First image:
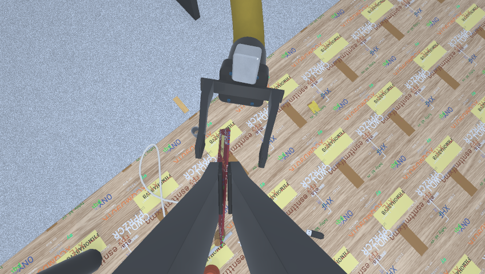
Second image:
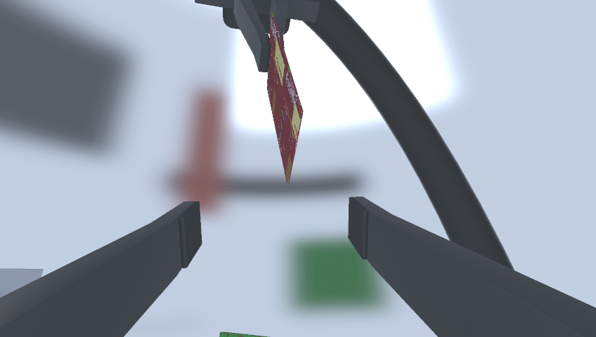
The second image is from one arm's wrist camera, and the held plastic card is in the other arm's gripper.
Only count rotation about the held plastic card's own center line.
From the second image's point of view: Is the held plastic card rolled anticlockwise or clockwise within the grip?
anticlockwise
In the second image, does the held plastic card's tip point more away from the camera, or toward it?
toward
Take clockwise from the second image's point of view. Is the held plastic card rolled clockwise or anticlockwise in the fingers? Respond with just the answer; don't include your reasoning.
anticlockwise
